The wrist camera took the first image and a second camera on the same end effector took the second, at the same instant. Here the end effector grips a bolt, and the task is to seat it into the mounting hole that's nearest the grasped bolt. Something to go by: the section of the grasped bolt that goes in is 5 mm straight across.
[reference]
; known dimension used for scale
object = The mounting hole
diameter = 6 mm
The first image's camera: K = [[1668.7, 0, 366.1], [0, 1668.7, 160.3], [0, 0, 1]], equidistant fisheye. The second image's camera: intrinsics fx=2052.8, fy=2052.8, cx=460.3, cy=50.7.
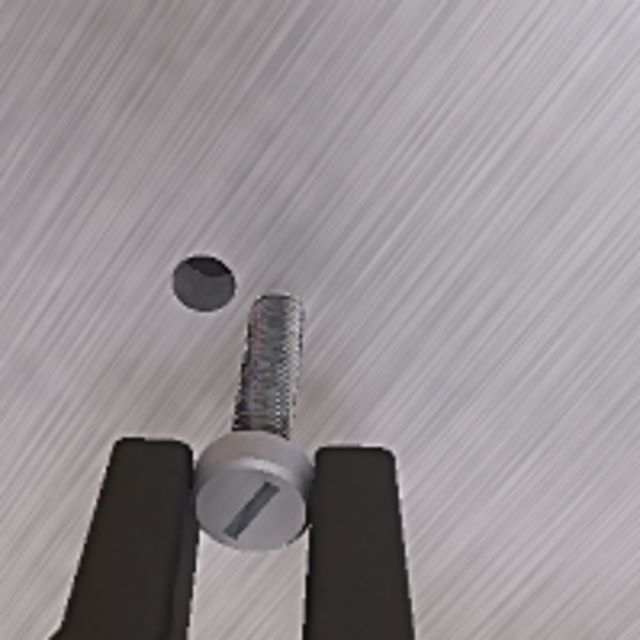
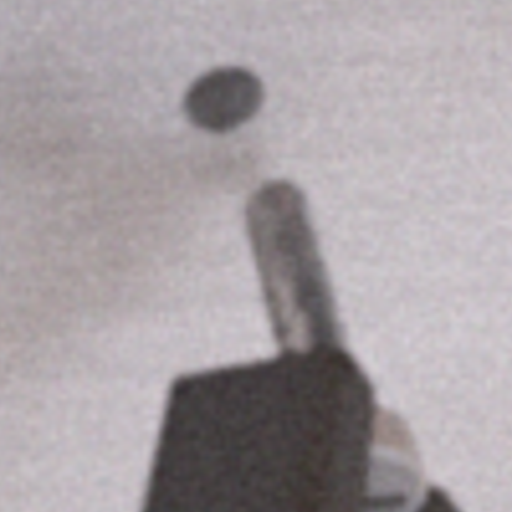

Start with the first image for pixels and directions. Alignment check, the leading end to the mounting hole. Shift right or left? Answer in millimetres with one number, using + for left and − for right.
7

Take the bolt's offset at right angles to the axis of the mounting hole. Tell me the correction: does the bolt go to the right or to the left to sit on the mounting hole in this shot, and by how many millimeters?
To the left, 7 millimeters

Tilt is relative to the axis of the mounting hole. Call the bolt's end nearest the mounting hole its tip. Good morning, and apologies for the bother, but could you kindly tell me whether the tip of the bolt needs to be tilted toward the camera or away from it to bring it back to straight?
Away

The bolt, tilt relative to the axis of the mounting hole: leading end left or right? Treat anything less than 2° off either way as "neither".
neither

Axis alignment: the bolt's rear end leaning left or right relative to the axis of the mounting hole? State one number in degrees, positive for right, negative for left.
1.0
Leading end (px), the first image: [278, 312]
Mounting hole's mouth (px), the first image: [203, 284]
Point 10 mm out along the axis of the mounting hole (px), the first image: [189, 339]
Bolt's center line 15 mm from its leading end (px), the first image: [264, 414]
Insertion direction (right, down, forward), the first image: [0.04, -0.42, 0.91]
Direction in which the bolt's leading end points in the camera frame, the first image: [0.03, -0.48, 0.88]
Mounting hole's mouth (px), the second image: [223, 99]
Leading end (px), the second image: [274, 202]
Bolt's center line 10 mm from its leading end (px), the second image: [301, 303]
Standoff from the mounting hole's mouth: 4 mm
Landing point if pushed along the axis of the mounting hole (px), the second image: [261, 165]
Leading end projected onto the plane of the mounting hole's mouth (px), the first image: [281, 290]

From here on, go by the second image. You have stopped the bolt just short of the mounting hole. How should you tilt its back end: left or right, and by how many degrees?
Right, 4.1°

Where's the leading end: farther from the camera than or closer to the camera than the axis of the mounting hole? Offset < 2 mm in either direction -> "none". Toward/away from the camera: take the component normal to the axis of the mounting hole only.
Farther
